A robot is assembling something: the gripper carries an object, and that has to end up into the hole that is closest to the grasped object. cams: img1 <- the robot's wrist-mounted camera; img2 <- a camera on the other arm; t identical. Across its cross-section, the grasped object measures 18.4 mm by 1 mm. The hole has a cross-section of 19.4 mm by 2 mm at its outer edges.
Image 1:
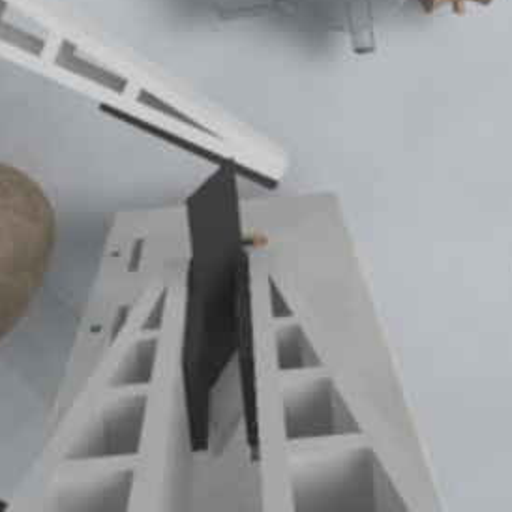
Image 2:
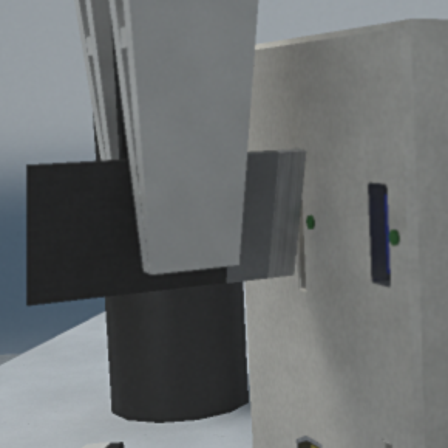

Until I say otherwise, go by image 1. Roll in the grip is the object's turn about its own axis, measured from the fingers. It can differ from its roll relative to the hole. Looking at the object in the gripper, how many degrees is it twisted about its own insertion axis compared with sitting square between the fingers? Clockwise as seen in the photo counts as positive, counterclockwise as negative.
18°
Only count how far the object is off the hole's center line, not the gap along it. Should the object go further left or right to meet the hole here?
right
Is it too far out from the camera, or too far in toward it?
Too far in toward the camera, 1 mm.
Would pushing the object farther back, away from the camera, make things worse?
No
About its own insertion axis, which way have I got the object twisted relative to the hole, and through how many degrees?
Clockwise, through 18 degrees.
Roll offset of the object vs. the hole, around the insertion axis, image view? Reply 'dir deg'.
cw 18
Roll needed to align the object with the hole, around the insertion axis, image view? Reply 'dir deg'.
ccw 18
